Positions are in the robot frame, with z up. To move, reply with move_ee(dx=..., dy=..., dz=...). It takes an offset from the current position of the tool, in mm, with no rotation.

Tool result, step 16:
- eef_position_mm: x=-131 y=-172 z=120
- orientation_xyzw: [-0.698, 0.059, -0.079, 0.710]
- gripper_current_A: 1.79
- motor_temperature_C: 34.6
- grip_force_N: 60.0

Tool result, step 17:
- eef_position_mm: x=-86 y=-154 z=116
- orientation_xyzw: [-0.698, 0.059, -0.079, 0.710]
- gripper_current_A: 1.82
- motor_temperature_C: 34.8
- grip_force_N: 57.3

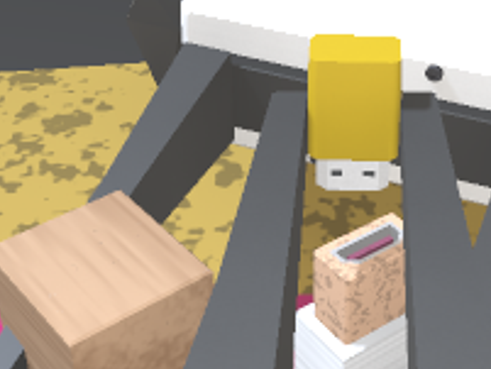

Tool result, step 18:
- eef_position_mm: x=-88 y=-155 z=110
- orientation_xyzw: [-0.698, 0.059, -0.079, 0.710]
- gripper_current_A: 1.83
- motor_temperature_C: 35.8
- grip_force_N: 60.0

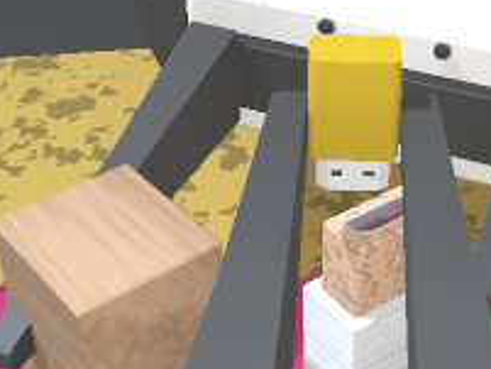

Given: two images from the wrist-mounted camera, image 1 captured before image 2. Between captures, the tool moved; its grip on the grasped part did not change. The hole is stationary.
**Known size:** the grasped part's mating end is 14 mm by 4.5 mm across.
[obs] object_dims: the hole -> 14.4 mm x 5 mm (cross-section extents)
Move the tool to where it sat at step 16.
move_ee(dx=-43, dy=-17, dz=10)
